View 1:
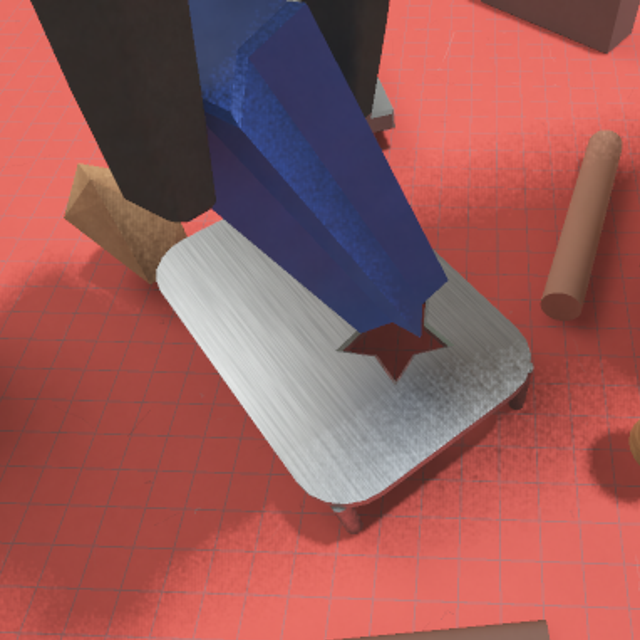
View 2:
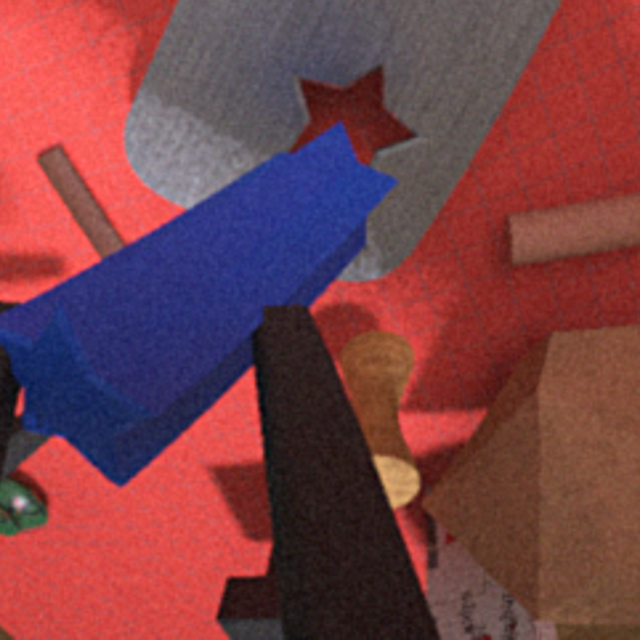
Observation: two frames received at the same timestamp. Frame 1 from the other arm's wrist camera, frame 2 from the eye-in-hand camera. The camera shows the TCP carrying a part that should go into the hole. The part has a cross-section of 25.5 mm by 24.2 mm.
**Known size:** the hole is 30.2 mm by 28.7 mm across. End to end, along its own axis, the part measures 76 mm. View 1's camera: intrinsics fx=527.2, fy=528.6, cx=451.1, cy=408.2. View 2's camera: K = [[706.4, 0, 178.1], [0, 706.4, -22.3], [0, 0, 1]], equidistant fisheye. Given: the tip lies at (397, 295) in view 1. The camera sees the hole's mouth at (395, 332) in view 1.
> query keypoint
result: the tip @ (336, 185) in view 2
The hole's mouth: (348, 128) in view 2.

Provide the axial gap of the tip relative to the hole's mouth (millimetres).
20.5
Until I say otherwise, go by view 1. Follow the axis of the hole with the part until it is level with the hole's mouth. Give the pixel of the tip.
(404, 342)
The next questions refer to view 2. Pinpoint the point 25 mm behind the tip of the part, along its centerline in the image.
(277, 235)
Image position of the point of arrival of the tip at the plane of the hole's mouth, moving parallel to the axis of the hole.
(339, 144)
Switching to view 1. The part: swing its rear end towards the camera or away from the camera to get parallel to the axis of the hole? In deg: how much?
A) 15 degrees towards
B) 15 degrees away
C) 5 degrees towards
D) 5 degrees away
B
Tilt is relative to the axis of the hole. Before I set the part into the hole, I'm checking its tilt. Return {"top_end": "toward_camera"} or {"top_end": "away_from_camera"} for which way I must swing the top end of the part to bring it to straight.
{"top_end": "away_from_camera"}
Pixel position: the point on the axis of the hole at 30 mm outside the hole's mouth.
(383, 257)
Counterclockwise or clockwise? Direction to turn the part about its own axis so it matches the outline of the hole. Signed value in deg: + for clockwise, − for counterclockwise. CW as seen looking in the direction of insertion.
23
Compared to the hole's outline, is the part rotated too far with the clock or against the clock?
against
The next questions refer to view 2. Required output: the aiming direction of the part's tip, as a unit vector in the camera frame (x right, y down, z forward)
[0.57, -0.09, 0.82]
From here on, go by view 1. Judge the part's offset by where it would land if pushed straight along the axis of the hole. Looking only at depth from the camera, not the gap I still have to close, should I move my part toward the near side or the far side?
Toward the far side.
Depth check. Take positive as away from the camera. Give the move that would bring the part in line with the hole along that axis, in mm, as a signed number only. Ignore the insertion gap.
+3.8
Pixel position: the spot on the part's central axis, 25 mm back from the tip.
(360, 248)
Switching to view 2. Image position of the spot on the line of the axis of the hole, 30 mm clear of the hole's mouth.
(345, 188)
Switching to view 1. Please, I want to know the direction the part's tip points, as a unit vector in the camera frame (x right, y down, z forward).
[0.20, 0.17, 0.96]
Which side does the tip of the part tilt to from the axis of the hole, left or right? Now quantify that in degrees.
14 degrees right
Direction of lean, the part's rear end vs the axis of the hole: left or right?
Left
